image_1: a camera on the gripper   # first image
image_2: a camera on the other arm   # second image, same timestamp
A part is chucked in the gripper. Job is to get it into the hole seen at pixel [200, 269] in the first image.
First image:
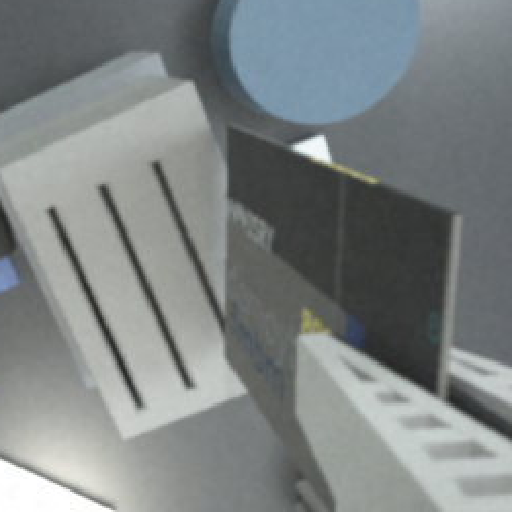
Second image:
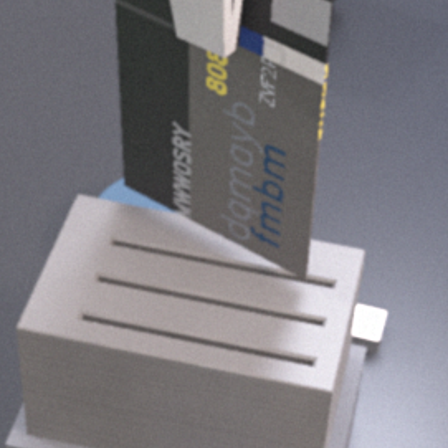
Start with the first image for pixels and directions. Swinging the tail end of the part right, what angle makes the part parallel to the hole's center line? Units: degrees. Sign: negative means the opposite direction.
+2.7
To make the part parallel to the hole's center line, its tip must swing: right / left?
Left
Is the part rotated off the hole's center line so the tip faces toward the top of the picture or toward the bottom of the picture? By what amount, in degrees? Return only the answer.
0.7° up
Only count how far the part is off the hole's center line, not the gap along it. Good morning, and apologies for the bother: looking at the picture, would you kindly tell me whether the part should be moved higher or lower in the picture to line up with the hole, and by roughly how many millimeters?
Lower, by 6.7 mm
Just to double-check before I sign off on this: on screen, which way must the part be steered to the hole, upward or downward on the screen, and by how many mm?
Downward, 6.7 mm
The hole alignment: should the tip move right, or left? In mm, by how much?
4.7 mm left
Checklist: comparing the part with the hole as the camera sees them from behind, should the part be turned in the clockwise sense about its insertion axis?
No
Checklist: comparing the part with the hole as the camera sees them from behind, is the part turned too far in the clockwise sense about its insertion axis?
Yes
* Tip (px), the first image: (227, 244)
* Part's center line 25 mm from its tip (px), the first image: (264, 279)
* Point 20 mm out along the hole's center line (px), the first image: (229, 297)
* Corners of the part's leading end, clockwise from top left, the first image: (227, 130), (231, 130), (228, 351), (224, 351)
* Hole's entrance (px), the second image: (222, 262)
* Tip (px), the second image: (213, 231)
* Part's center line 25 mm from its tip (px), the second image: (214, 158)
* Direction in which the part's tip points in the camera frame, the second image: [-0.06, 0.67, 0.74]
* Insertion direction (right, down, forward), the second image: [-0.07, 0.70, 0.71]
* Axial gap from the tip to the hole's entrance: 2.7 mm
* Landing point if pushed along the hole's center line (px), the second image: (212, 238)
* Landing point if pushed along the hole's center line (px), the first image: (223, 241)
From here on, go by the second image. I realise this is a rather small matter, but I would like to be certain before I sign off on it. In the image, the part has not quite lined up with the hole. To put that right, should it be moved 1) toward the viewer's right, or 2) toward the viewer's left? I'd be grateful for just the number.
1
